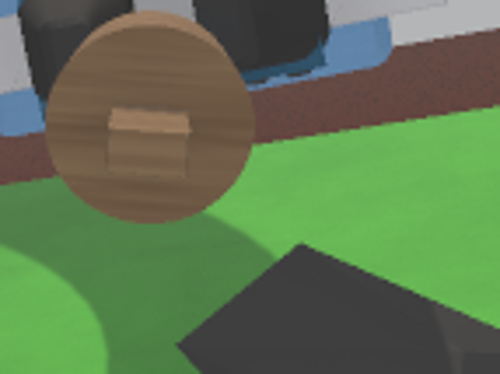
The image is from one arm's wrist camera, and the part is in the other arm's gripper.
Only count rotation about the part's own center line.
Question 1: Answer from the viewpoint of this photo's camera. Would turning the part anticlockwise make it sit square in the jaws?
yes
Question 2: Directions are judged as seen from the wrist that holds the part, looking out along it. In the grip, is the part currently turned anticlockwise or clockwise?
anticlockwise
